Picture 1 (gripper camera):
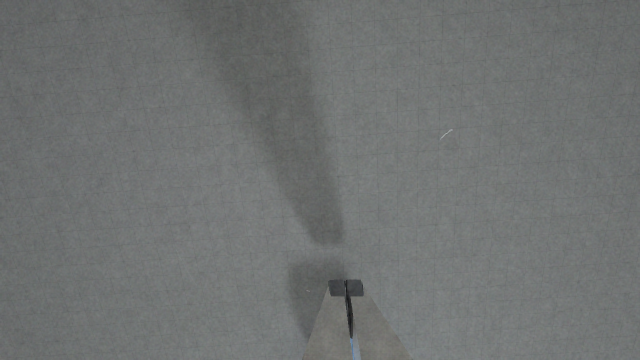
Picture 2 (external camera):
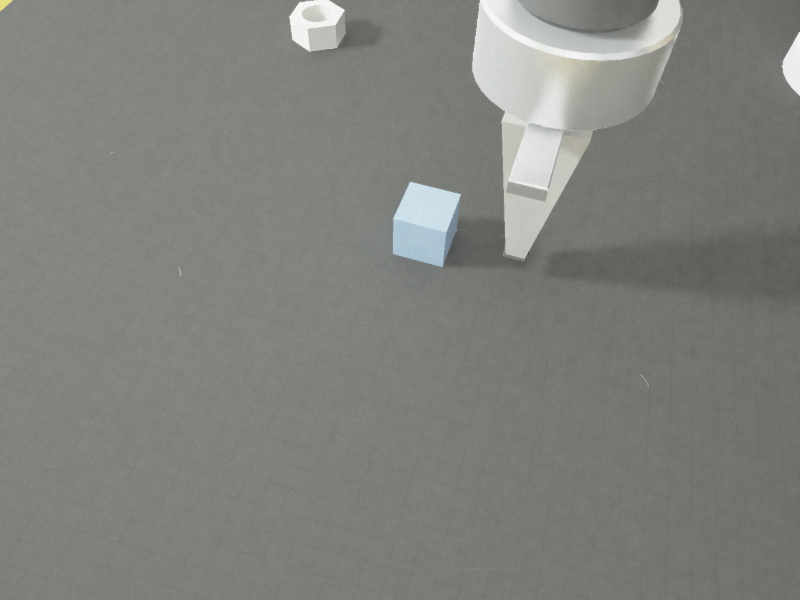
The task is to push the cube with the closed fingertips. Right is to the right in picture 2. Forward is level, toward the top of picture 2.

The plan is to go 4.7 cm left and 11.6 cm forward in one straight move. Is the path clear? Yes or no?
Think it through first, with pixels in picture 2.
Path of the gripper's tip: (517, 248) to (417, 98)
Height above the table: 1.3 cm to 1.3 cm
Nothing is in the way.
Answer: Yes
